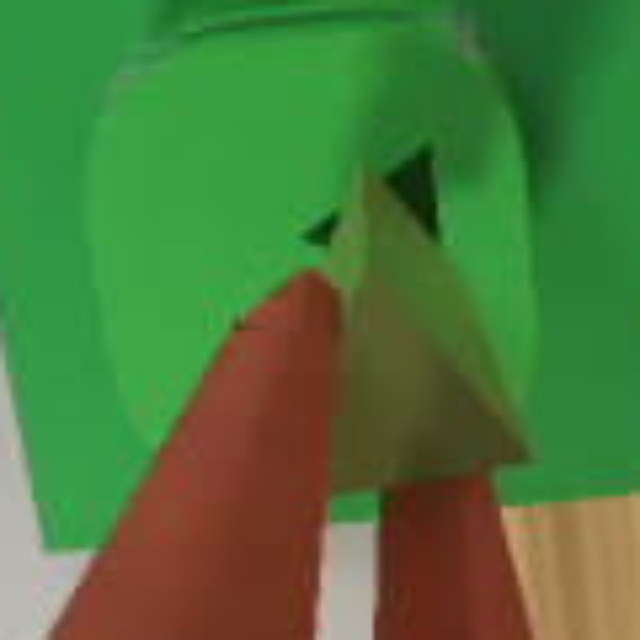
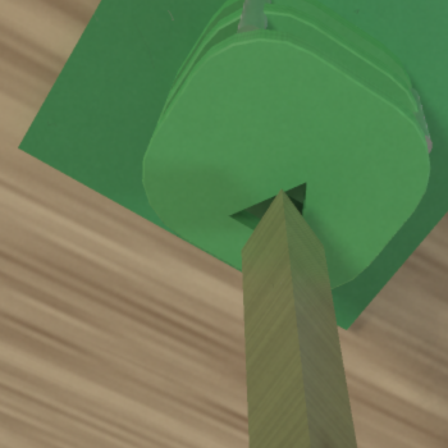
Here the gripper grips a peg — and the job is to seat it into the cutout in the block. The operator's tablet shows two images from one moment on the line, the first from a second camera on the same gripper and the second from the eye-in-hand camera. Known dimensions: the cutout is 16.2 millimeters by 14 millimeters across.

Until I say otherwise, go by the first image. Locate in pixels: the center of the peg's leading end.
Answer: [377, 244]

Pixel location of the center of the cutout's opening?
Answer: [392, 227]

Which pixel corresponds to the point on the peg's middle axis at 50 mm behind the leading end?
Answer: [388, 353]

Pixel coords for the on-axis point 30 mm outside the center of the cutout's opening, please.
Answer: [394, 325]

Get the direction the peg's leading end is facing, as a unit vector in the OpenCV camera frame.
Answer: [-0.01, -0.22, 0.98]

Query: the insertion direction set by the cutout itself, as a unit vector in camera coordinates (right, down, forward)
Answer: [0.00, -0.35, 0.94]

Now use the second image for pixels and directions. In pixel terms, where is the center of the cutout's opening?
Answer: [278, 219]

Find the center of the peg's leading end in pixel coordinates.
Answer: [282, 228]

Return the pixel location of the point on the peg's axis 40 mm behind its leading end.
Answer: [299, 391]

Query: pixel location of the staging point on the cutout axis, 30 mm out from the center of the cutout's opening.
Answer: [271, 312]

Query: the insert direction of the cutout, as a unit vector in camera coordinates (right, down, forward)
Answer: [0.00, -0.48, 0.88]

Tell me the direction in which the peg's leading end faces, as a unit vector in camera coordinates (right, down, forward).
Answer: [-0.09, -0.56, 0.82]

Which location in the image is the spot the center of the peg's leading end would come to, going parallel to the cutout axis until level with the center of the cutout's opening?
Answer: [283, 213]

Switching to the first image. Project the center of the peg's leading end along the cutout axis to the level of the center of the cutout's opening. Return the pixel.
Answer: [377, 229]

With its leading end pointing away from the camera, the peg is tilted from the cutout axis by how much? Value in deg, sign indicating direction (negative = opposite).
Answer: 7.8

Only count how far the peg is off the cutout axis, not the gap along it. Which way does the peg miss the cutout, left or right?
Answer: left

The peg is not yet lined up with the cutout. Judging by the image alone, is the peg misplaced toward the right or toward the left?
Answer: Toward the left

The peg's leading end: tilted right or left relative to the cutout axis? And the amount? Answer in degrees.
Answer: Left, 1.0°

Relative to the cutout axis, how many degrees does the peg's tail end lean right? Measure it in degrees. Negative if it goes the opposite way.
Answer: 1.0

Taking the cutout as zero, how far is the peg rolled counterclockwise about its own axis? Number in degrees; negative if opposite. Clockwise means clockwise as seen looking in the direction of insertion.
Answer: 33.9

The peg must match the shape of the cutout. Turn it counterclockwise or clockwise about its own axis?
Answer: Clockwise

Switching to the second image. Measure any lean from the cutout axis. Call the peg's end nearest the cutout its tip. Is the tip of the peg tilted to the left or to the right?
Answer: The tip is tilted to the left.

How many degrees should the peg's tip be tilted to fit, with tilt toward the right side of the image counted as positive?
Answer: 5.8°
